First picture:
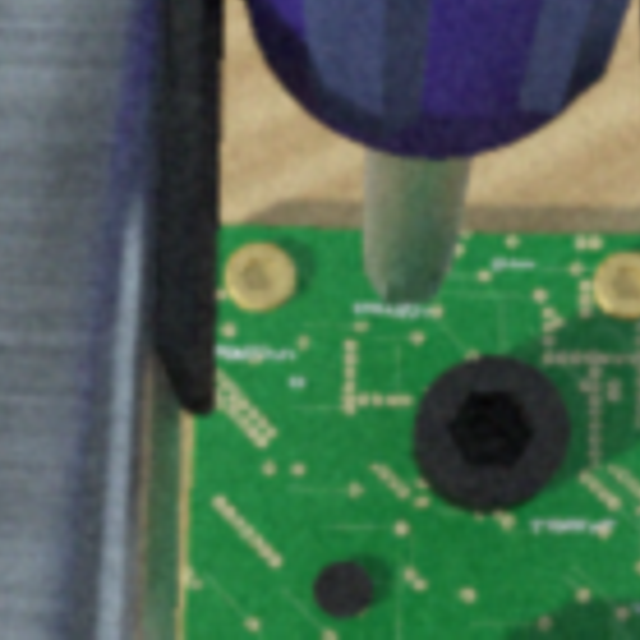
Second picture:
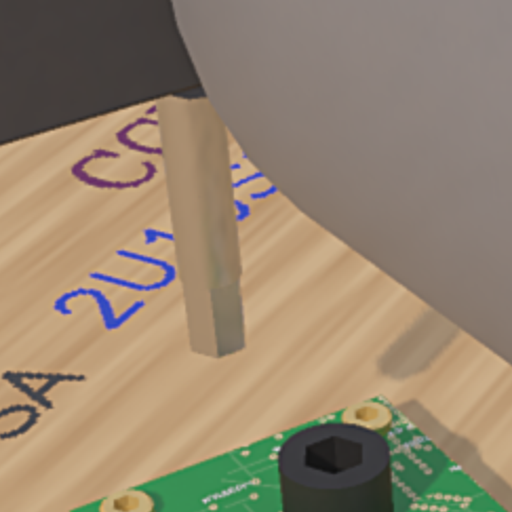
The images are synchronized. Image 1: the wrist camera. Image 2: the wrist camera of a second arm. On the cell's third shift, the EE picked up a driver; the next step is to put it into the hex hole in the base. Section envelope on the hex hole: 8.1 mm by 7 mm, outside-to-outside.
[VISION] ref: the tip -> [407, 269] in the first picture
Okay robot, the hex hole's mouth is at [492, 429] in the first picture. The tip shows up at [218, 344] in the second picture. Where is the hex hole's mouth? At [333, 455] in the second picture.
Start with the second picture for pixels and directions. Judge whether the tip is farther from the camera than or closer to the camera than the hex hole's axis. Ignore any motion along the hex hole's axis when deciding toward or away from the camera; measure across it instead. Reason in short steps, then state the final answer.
Tip at [218, 344], hex hole at [333, 455]
Gap along the axis ≈ 12.5 mm
Pushed straight in, it lands at [229, 428]
Its miss has a component of 35.3 px farther from the camera
Scale that way ≈ 4.77 px/mm
Offset = 35.3 / 4.77 = 7.4 mm
Final answer: farther
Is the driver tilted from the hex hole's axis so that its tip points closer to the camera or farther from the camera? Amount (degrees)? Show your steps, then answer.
If it were straight, the driver would be seen about 57° from end-on
It's seen about 57° from end-on
Its top leans 57 - 57 = 0°
Final answer: 0 degrees
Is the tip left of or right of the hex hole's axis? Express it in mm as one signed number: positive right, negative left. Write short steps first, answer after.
Tip at [218, 344], hex hole at [333, 455]
Gap along the axis ≈ 12.5 mm
Pushed straight in, it lands at [229, 428]
Its miss has a component of 101.7 px left
Scale that way ≈ 8.25 px/mm
Offset = 101.7 / 8.25 = 12.3 mm
Final answer: -12.3
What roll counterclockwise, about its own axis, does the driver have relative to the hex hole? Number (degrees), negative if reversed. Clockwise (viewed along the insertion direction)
2
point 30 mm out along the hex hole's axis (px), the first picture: [514, 376]
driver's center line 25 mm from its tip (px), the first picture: [413, 199]
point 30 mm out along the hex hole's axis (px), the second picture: [316, 241]
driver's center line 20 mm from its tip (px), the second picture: [201, 197]
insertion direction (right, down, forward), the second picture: [-0.02, 0.77, 0.63]
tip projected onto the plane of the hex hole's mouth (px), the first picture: [404, 297]
